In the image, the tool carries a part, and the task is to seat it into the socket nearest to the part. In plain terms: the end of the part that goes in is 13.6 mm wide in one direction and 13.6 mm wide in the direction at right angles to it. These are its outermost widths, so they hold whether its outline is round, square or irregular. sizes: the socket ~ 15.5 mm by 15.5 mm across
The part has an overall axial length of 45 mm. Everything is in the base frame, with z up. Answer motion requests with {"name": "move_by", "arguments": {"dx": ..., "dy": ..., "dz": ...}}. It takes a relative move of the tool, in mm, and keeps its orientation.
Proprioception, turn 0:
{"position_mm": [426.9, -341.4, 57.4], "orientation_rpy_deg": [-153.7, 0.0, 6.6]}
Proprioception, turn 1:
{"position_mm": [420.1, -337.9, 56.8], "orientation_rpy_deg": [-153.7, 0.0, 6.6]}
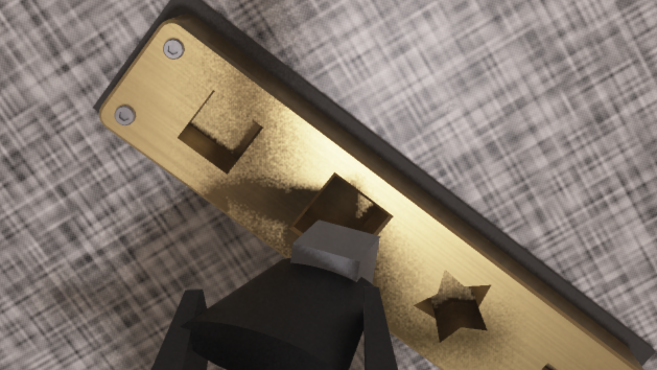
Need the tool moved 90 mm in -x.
{"name": "move_by", "arguments": {"dx": -90.0, "dy": 0.0, "dz": 0.0}}
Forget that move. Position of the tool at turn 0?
[426.9, -341.4, 57.4]
